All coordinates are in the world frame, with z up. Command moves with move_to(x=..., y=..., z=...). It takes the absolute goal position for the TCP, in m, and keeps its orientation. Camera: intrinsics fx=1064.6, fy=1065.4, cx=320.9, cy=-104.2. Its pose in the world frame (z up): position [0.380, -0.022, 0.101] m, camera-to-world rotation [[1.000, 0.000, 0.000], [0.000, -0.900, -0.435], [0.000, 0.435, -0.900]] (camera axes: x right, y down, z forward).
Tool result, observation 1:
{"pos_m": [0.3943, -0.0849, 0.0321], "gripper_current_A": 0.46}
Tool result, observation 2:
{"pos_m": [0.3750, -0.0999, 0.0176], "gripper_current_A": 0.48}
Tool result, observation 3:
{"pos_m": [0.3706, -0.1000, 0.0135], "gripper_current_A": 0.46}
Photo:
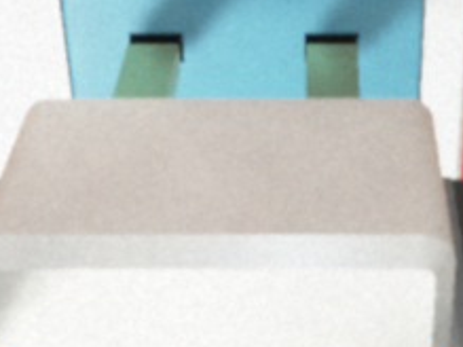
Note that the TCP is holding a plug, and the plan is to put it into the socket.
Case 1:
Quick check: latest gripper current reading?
0.46 A
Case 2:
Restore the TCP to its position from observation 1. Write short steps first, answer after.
Now at [0.3706, -0.1000, 0.0135]
Move by [0.0237, 0.0151, 0.0186]
x: 0.3706 + 0.0237 = 0.3943
y: -0.1000 + 0.0151 = -0.0849
z: 0.0135 + 0.0186 = 0.0321
So: move_to(x=0.3943, y=-0.0849, z=0.0321)
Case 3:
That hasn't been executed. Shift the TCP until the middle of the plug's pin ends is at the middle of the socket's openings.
move_to(x=0.3706, y=-0.1001, z=0.0117)
